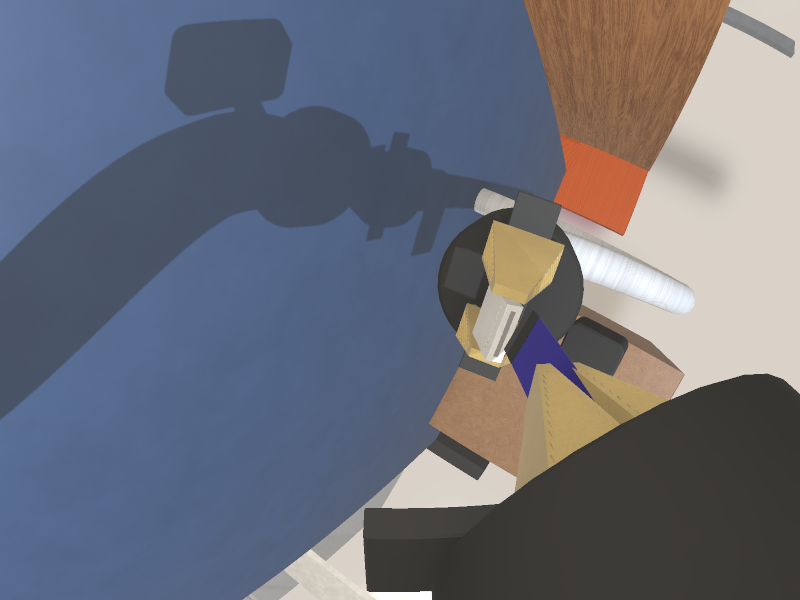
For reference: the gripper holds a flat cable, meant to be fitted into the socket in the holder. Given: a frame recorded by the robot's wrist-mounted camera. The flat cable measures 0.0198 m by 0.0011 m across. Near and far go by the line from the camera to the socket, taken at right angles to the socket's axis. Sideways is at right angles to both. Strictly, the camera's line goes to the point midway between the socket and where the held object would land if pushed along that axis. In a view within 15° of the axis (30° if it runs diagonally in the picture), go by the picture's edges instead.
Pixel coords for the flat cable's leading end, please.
(517, 328)
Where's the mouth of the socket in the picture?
(504, 335)
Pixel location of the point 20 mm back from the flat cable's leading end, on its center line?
(534, 357)
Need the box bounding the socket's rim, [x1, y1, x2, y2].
[493, 311, 515, 357]
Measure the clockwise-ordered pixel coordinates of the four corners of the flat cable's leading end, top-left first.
(529, 304), (531, 305), (506, 349), (503, 349)
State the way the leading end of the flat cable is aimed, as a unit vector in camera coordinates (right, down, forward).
[-0.01, -0.39, 0.92]
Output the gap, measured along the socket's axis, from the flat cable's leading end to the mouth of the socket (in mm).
7.7 mm
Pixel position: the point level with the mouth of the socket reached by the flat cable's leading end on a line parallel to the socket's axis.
(511, 318)
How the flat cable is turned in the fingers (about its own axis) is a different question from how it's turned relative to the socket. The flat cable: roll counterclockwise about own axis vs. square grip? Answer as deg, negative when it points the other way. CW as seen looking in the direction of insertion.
-21
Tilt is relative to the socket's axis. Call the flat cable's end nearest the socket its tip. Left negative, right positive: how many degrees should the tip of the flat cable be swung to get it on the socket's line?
-2°
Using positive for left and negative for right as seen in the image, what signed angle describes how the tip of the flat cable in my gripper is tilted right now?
-2°
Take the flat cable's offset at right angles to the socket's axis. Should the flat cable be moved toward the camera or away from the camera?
away from the camera
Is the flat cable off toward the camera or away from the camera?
toward the camera
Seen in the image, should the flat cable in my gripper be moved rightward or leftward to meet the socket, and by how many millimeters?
Leftward, 5.7 mm
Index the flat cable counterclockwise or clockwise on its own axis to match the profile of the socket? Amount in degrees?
Counterclockwise, 9°
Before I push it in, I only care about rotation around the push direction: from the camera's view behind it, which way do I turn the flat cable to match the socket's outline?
Counterclockwise
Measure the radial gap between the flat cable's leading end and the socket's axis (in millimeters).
7.6 mm
